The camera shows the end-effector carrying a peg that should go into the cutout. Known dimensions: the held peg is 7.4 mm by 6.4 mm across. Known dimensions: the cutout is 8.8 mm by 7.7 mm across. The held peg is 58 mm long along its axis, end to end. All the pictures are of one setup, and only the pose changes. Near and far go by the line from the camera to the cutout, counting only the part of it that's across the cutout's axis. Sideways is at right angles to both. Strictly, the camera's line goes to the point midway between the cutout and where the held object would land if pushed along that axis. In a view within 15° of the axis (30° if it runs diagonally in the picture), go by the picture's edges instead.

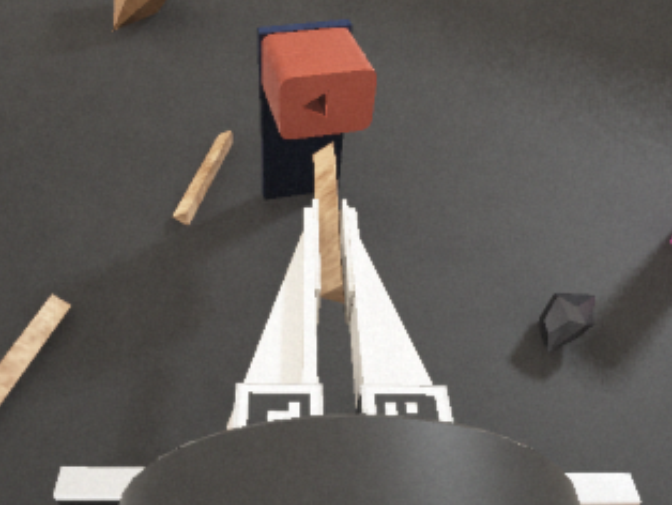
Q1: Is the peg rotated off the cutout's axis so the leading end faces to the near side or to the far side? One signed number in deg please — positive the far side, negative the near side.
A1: +5
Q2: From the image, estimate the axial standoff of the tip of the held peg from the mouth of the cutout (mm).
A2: 13 mm

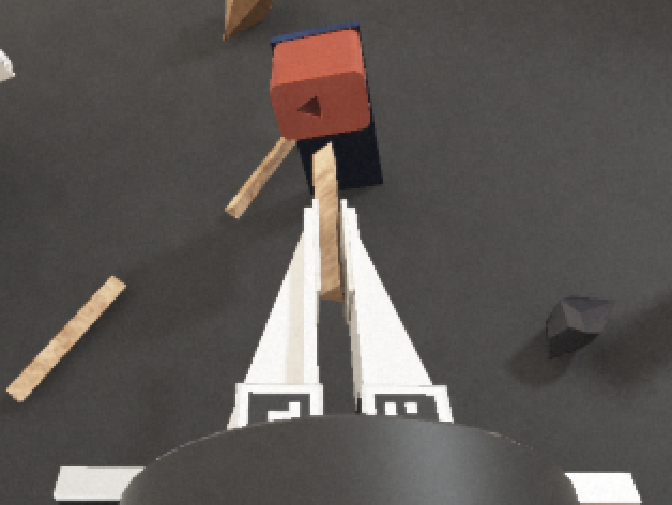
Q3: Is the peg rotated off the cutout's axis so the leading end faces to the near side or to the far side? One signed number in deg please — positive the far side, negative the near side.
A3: 0
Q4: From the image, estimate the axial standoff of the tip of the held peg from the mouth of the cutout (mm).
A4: 22 mm

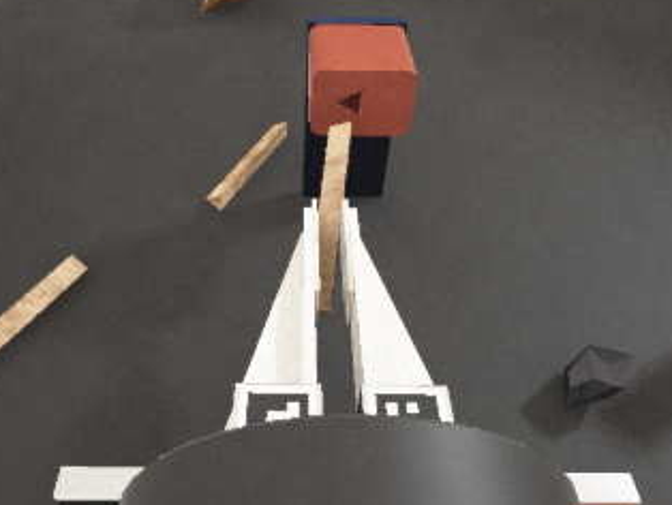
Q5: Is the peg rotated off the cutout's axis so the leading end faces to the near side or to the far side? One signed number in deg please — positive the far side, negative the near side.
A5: -20
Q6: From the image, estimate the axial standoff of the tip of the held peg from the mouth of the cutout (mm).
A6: 7 mm

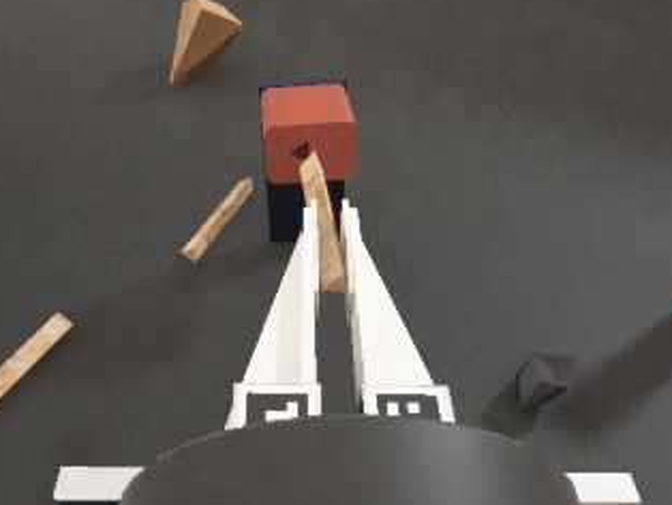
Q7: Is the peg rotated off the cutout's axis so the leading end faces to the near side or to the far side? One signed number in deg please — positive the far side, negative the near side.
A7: +1
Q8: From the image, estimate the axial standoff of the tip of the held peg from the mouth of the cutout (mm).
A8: 14 mm

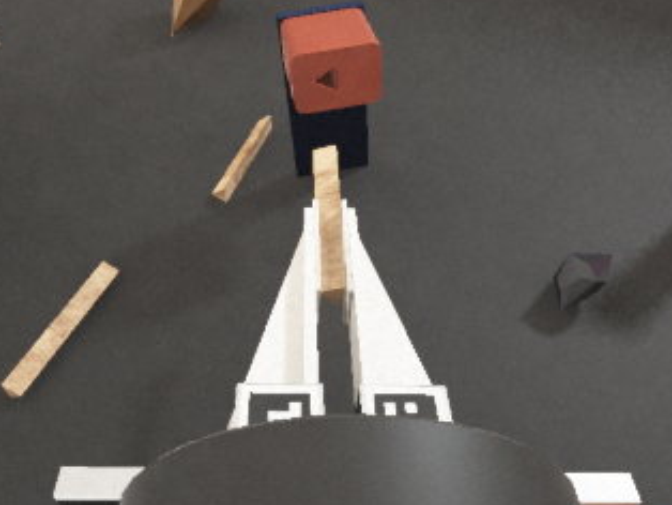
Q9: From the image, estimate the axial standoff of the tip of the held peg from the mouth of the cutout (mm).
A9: 31 mm

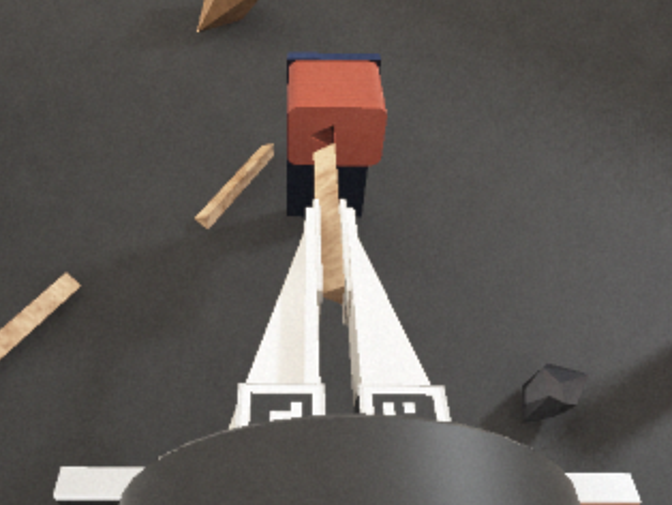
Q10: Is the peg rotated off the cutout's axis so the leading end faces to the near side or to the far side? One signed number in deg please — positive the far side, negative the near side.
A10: 0
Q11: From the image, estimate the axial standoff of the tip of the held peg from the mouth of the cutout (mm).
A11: 9 mm

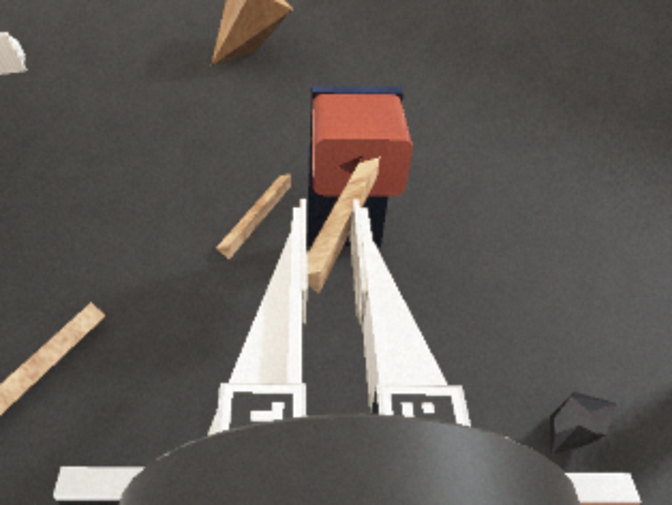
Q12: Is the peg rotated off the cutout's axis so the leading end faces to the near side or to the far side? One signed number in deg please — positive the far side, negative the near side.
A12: +9
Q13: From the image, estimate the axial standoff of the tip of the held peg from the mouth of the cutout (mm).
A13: 7 mm

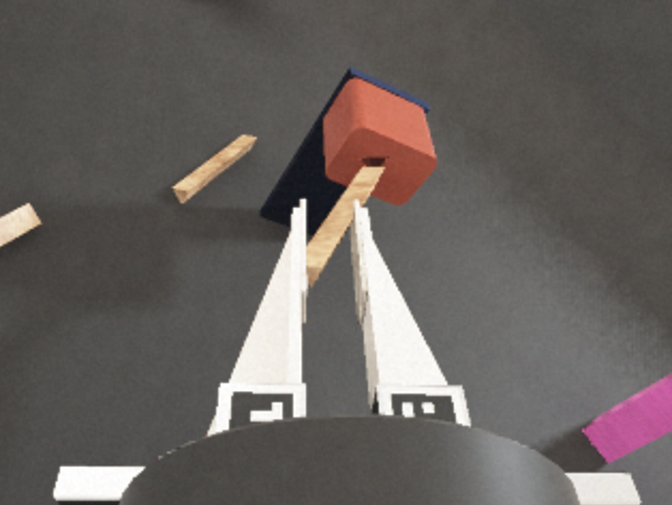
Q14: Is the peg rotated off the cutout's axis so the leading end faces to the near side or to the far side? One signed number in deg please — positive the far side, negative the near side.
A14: +16
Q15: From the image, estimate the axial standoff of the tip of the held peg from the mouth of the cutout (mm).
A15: 4 mm
